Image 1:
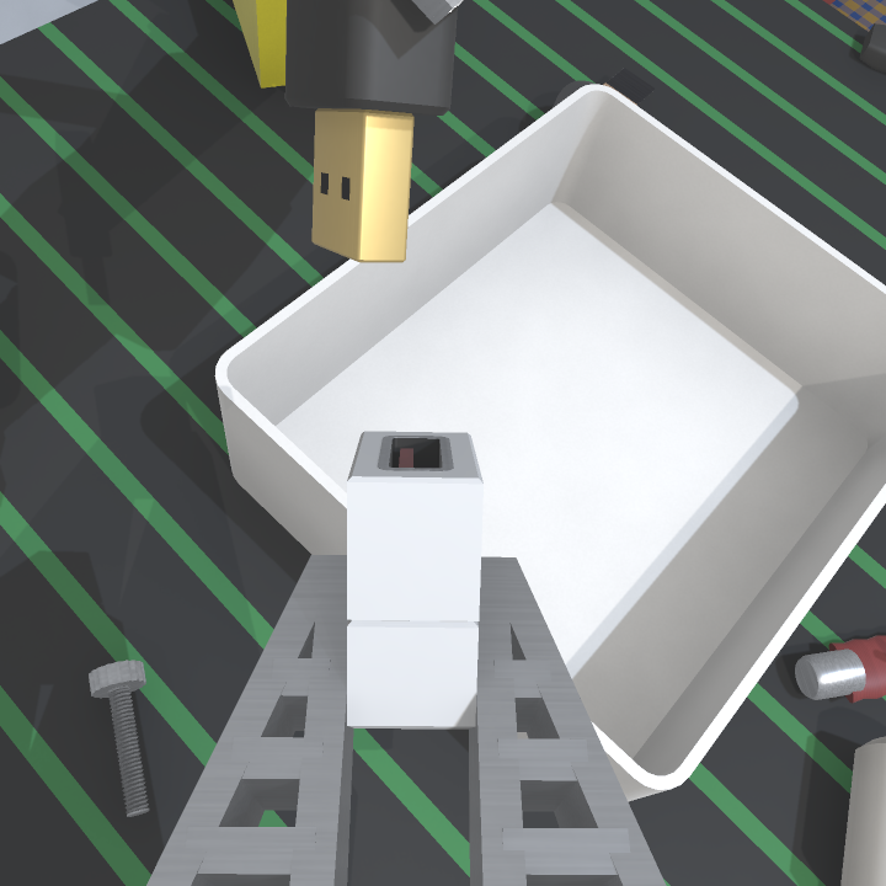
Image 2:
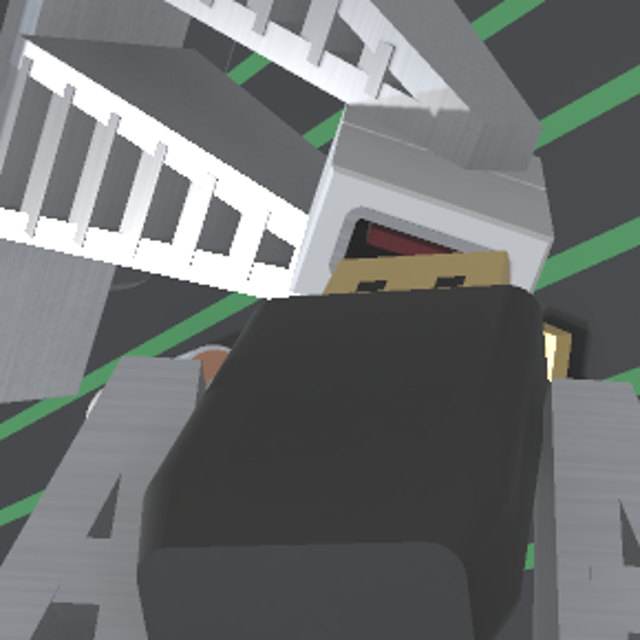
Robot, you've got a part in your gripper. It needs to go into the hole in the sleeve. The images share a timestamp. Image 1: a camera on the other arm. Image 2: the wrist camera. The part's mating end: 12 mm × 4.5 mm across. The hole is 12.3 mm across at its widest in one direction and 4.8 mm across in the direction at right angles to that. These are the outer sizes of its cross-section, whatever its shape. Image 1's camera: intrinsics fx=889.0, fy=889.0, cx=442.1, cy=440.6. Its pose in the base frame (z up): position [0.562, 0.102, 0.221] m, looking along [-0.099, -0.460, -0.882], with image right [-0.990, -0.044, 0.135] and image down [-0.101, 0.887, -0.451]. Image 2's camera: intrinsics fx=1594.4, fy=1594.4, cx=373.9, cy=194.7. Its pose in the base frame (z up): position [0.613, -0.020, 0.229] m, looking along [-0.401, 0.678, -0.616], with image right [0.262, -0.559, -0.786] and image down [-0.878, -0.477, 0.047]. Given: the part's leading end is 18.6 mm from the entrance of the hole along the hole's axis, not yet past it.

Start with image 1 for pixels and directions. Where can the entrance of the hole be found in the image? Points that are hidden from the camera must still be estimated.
[415, 452]

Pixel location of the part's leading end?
[356, 252]

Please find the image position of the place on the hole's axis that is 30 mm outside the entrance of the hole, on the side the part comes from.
[421, 121]

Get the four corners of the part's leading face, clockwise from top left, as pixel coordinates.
[310, 243], [355, 244], [406, 263], [357, 262]

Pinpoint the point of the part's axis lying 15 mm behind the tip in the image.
[364, 72]

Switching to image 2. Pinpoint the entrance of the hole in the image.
[419, 266]

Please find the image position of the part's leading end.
[425, 283]

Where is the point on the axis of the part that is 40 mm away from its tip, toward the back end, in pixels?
[310, 600]

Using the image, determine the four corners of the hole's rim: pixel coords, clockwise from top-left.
[357, 216], [500, 264], [480, 315], [339, 269]

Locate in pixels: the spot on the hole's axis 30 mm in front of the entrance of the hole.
[410, 430]

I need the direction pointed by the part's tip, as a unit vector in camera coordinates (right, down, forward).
[0.16, -0.32, 0.93]

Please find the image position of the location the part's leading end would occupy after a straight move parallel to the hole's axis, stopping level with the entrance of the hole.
[430, 201]

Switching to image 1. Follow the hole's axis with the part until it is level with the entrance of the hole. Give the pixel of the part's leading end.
[356, 453]

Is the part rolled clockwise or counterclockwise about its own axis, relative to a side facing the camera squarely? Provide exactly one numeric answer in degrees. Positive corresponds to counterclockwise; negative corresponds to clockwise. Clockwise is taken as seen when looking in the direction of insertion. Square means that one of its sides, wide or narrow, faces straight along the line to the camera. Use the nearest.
22

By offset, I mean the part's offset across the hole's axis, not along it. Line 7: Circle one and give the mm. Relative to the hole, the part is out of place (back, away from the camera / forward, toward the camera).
Forward, toward the camera, 0.9 mm

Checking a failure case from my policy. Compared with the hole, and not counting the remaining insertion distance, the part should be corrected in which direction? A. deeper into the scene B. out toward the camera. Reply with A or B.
A

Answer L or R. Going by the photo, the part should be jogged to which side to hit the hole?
R

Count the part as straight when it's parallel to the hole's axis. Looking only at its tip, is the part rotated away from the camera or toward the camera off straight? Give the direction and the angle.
Away from the camera, 6°

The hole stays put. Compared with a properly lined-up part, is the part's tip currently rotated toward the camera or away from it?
The tip is rotated 6° away from the camera.

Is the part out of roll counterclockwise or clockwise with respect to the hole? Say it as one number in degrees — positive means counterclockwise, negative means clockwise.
25

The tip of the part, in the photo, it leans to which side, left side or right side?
left

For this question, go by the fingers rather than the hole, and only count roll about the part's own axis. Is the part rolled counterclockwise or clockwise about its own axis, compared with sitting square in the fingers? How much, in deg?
counterclockwise, 10°

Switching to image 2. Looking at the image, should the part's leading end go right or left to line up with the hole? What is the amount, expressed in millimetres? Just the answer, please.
left, 0.5 mm

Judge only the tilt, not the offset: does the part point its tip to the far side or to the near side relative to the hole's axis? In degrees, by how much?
near side, 1°

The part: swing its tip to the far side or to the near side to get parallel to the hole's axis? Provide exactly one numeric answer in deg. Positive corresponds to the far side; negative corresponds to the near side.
1
